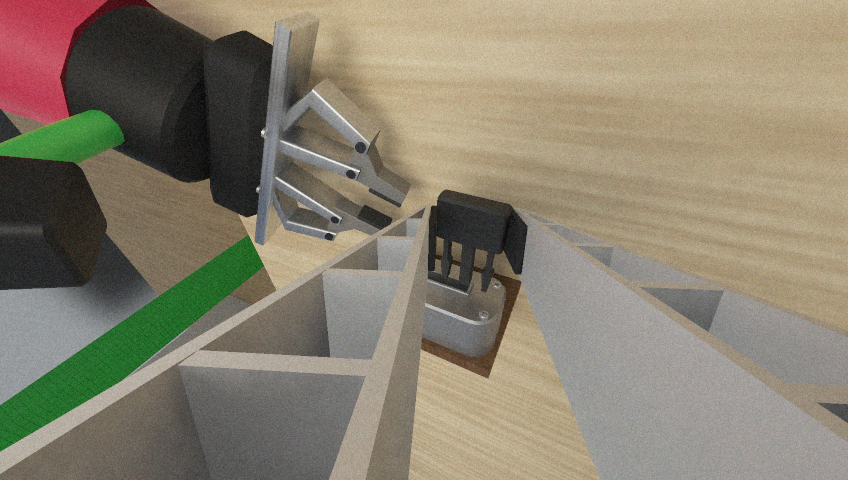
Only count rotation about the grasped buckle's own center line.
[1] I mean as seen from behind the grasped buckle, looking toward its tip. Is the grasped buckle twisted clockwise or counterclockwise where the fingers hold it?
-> clockwise
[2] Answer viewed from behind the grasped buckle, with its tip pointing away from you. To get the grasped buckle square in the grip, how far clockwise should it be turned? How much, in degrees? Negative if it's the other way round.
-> -21.2
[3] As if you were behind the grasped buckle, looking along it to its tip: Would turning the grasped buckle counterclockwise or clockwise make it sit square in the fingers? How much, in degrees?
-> 21.2 deg counterclockwise
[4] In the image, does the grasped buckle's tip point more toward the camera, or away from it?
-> away
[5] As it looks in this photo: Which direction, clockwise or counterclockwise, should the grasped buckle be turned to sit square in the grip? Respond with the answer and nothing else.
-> counterclockwise
